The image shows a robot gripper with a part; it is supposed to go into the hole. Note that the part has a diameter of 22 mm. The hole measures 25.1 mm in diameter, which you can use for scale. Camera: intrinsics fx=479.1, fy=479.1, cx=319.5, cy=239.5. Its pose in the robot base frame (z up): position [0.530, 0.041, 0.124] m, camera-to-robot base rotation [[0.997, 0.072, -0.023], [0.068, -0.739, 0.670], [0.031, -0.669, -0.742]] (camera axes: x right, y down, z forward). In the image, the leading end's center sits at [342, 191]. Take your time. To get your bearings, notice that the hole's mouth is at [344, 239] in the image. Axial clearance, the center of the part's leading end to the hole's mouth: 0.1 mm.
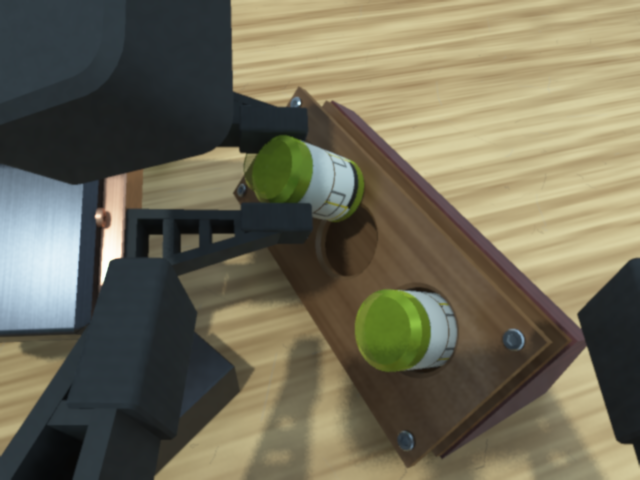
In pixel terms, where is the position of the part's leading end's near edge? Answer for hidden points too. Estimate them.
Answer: [361, 195]
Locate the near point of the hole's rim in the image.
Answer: [373, 248]
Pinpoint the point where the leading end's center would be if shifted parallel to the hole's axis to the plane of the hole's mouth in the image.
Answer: [342, 191]
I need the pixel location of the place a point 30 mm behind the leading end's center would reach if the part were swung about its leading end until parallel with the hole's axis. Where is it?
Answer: [278, 171]
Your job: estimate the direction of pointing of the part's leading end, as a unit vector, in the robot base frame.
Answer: [0.67, 0.44, -0.60]
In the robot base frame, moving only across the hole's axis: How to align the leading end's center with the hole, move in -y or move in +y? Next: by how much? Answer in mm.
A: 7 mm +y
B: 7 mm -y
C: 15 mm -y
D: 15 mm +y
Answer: C
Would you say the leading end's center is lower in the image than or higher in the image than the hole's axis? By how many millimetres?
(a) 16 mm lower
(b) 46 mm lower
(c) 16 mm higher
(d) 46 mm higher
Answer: c
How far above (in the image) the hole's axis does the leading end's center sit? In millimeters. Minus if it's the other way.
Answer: 16
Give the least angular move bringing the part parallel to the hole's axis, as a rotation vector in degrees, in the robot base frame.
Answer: [0, 0, 0]
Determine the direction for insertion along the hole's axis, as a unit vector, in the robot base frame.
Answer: [0.67, 0.44, -0.60]
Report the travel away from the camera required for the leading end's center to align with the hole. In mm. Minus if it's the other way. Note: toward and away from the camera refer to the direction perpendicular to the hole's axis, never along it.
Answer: -7
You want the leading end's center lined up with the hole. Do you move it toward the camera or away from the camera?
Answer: toward
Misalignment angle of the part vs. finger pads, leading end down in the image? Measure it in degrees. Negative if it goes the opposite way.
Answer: 0
